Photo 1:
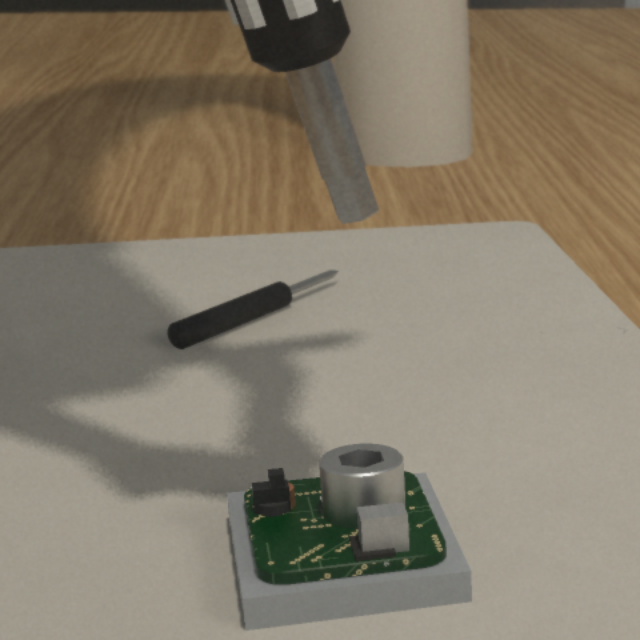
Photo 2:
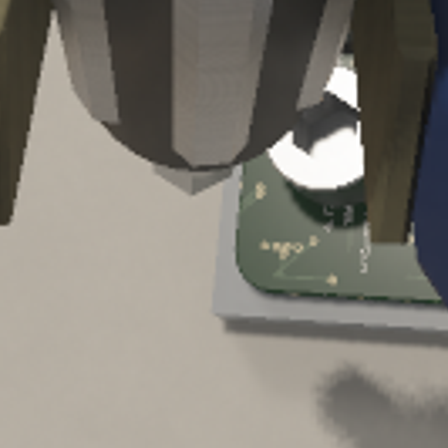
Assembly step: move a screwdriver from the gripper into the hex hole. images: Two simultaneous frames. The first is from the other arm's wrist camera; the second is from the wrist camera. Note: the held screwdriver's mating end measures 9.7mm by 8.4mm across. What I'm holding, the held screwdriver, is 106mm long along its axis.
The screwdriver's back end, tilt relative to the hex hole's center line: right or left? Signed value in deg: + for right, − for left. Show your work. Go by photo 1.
Leading end at [358, 215]
30 mm back along its center line: [312, 78]
If it were straight, that would be at [350, 70]
The difference has a component of 38.8 px left
At about 5.01 px/mm, that's 38.8 / 5.01 = 7.7 mm
Its back end leans asin(7.7 / 30) = 15° that way, so its leading end points right
Final answer: -15
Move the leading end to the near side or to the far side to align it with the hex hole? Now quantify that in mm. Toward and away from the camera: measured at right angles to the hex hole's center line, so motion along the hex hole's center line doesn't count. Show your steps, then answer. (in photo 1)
Photo 1: leading end at [358, 215], hex hole at [361, 458]
Photo 2: leading end at [194, 153], hex hole at [324, 126]
Let g be the gap along the axis, d the offset away from photo 1's camera, and s the offset to the right in photo 1
s ≈ 2.4 mm
In photo 1 it looks 51.3 mm out along the axis: 0.92 g + 0.38 d = 51.3
In photo 2 it looks -12.7 mm across the axis (right is positive): -0.76 d - 0.65 s = -12.7
Solving: g = 49.7 mm, d = 14.7 mm
Final answer: 14.7 mm to the near side
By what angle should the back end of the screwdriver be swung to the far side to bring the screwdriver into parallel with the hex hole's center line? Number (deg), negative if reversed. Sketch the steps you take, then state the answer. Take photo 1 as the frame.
If it were straight, the screwdriver would be seen about 77° from end-on
It's seen about 73° from end-on
Its back end leans 77 - 73 = 4° to the near side, so its leading end points to the far side
Final answer: 4
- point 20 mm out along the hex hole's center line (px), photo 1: [356, 370]
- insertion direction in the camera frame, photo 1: [-0.01, 0.92, 0.39]
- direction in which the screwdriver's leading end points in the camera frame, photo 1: [0.23, 0.84, 0.49]
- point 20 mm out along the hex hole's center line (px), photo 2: [296, 91]
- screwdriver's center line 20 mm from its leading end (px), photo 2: [196, 105]
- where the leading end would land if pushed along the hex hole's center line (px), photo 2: [287, 227]
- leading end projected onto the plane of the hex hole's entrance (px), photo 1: [370, 432]
